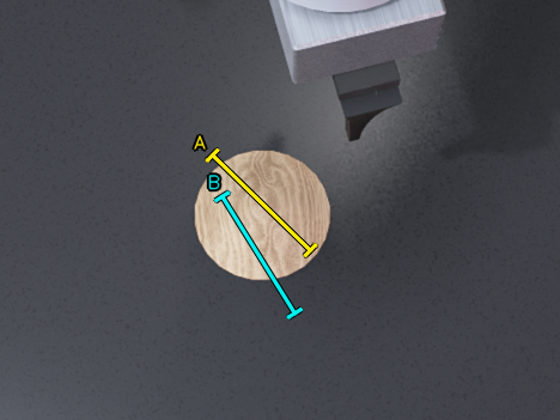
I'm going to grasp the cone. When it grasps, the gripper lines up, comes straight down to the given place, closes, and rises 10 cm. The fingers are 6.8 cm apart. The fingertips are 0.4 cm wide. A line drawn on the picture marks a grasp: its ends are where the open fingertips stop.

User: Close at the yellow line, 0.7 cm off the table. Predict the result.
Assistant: It slips out of the fingers as they lift.
